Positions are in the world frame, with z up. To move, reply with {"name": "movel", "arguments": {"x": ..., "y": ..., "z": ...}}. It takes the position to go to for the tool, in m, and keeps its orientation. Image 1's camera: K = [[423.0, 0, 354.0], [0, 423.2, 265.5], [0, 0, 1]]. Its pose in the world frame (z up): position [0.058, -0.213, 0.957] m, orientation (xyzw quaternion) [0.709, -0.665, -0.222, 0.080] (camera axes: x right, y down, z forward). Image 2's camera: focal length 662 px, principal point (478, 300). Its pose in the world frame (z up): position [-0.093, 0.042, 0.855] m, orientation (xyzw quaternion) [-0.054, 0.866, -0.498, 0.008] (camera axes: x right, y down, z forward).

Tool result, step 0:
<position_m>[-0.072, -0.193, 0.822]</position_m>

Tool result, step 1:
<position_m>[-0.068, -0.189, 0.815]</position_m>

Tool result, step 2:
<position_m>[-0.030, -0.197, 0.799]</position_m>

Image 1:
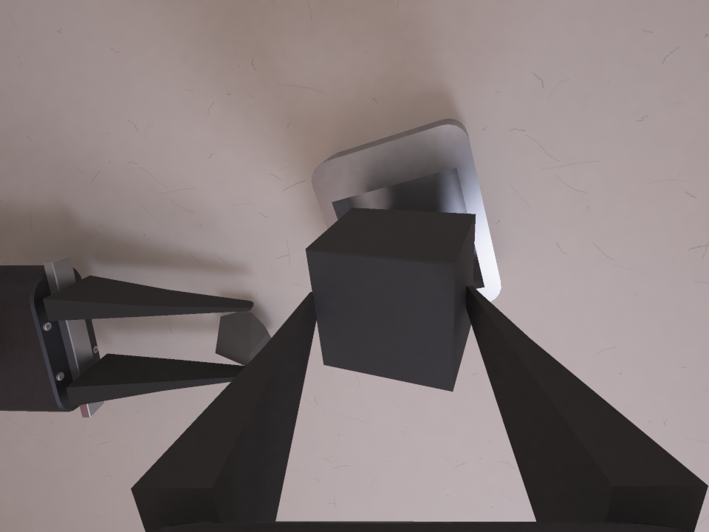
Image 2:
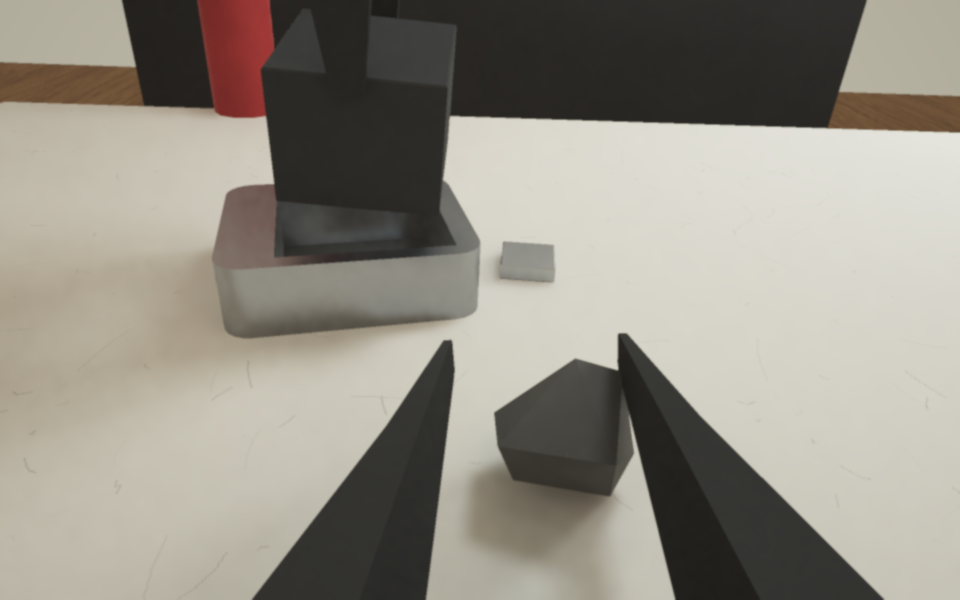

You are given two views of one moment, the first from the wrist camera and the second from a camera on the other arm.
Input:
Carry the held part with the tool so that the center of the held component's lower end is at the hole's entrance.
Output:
{"name": "movel", "arguments": {"x": -0.026, "y": -0.193, "z": 0.781}}
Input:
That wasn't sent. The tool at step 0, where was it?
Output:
[-0.072, -0.193, 0.822]
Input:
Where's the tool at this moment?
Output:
[-0.030, -0.197, 0.799]
